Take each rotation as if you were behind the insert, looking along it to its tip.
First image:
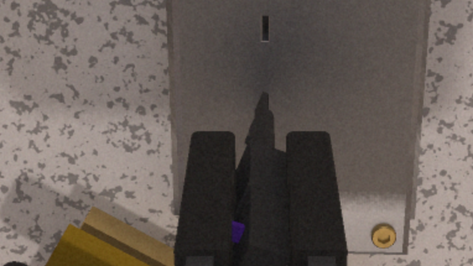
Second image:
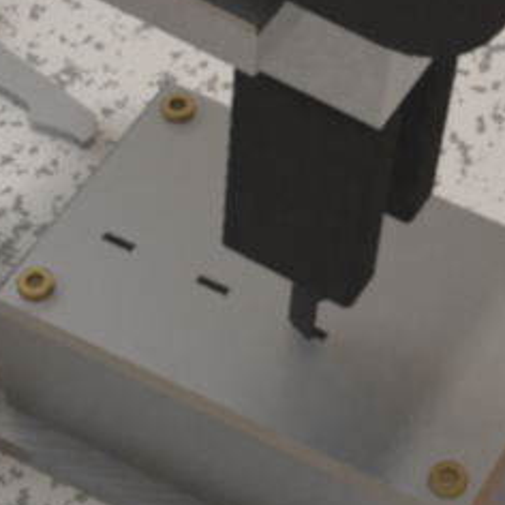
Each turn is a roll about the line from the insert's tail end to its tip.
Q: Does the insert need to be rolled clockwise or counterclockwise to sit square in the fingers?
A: counterclockwise
